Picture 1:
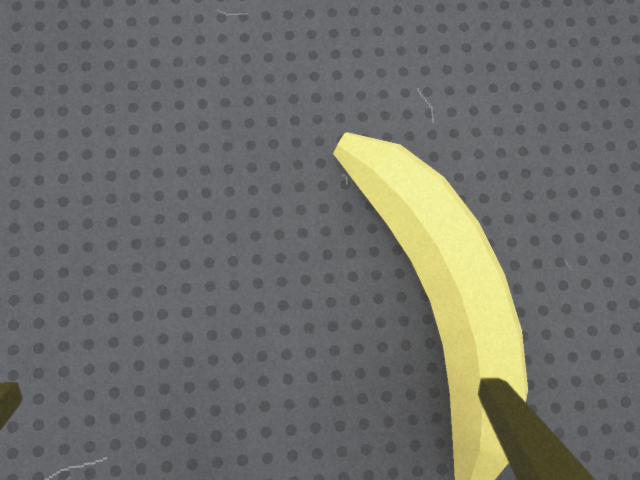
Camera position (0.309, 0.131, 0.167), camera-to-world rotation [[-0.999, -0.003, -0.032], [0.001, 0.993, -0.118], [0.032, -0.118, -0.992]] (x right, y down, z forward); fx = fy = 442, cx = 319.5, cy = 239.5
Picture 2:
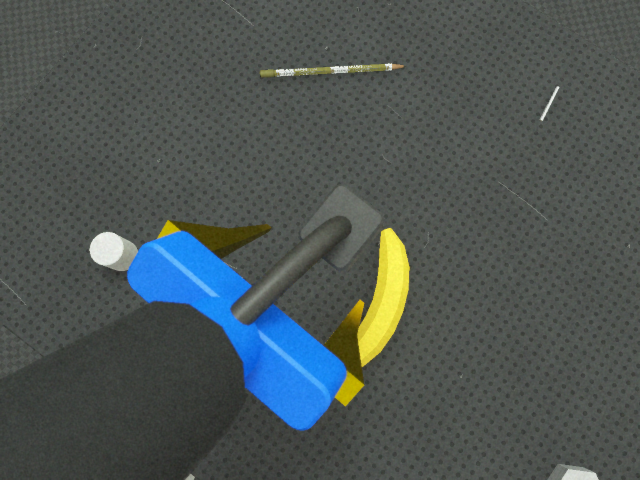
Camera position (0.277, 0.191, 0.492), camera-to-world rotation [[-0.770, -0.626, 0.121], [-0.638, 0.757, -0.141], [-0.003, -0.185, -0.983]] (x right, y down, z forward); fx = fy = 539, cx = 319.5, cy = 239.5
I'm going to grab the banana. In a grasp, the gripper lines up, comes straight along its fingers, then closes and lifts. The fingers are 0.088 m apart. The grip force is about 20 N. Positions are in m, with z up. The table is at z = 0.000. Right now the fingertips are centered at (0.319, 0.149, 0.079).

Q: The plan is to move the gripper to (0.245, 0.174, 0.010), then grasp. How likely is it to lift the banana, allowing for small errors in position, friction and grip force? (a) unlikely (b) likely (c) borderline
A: c

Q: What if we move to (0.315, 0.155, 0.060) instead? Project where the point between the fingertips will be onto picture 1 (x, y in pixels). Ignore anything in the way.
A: (277, 395)

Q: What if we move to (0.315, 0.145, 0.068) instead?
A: (279, 357)
